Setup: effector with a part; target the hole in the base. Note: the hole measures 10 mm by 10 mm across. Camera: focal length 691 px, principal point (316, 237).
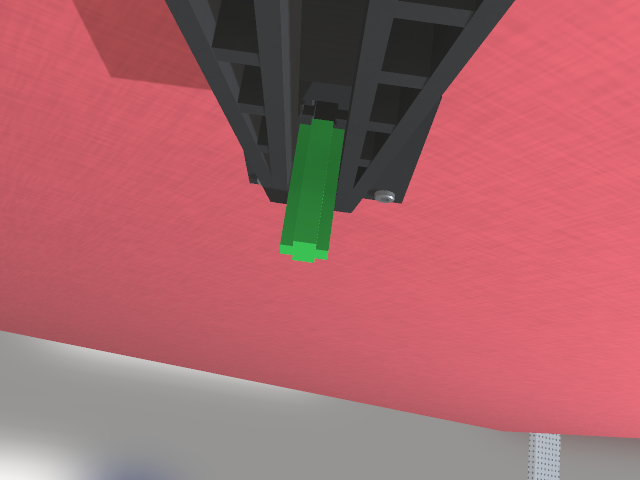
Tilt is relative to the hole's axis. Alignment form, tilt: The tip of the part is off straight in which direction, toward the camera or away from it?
The tip is off straight by 7° away from the camera.
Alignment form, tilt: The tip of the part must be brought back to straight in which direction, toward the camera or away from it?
The tip must be brought back 7° toward the camera.
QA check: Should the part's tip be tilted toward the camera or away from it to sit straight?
The tip should be tilted 7° toward the camera.
